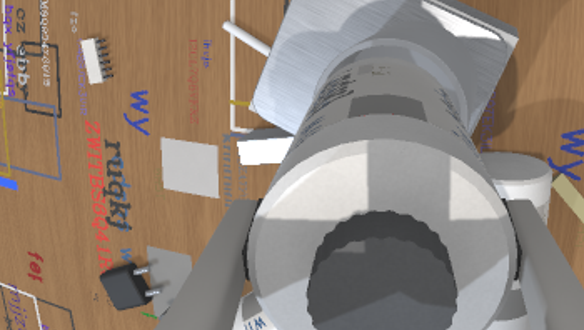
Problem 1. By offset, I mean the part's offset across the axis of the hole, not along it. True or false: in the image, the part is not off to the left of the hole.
True
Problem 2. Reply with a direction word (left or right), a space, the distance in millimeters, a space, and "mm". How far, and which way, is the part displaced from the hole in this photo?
right 1 mm
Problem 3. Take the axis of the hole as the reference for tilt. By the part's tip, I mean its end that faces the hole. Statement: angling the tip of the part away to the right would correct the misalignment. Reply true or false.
true
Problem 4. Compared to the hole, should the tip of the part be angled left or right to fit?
Right.
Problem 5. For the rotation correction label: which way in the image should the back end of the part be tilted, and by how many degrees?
Left, 11°
